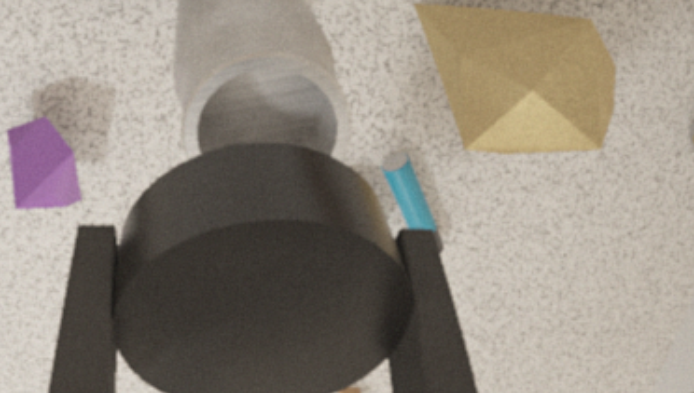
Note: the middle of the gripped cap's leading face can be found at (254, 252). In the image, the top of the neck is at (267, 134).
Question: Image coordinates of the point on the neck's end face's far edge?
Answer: (278, 202)

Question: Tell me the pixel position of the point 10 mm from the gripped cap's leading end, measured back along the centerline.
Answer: (262, 311)

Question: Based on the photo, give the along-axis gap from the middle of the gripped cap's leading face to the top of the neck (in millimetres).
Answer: 35.7 mm

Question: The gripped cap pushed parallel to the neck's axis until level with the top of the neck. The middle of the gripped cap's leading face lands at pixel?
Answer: (238, 127)

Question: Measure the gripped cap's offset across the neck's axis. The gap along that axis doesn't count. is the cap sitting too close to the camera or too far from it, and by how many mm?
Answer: too close to the camera, 2.3 mm

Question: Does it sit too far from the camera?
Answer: No.

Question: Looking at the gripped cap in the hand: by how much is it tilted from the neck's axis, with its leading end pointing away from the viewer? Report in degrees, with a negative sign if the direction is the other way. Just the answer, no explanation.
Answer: -7

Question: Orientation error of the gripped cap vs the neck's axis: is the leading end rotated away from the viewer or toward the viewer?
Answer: toward

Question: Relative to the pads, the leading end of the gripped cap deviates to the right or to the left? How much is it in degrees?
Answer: 0°

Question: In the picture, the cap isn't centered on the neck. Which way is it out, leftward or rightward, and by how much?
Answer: Leftward, 4.8 mm
